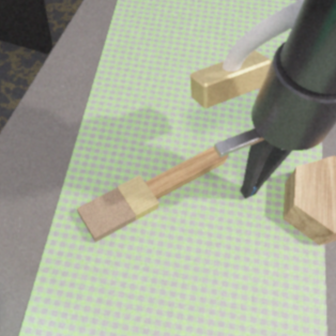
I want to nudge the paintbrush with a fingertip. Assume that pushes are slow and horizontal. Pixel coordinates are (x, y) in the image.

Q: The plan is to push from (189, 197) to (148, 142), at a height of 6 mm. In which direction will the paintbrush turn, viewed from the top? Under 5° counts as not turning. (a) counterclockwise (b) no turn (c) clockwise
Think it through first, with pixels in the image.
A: In the image, it goes mostly up.
The center of mass is at (148, 192).
The push's line passes right of the center of mass.
Pushing up, right of the center of mass, turns it counterclockwise.
Answer: a
